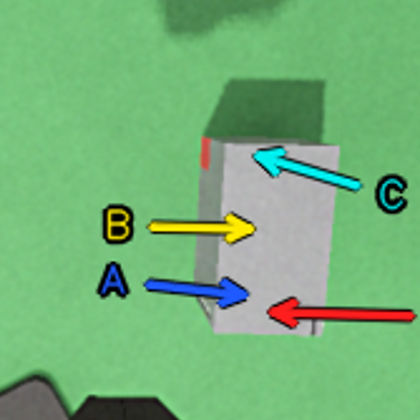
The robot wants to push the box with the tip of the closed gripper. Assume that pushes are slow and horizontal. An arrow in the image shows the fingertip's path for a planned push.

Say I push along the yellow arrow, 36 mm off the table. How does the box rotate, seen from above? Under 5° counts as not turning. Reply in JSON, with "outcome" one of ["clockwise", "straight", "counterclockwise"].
{"outcome": "straight"}

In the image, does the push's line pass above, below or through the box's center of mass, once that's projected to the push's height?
Through it

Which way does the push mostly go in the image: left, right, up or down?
right
